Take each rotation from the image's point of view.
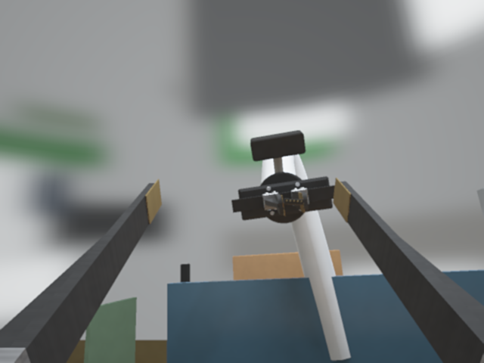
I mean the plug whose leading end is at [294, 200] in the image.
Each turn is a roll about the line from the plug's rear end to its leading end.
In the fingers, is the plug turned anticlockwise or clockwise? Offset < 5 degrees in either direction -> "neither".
clockwise
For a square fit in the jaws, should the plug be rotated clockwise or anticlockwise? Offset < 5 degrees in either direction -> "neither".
anticlockwise
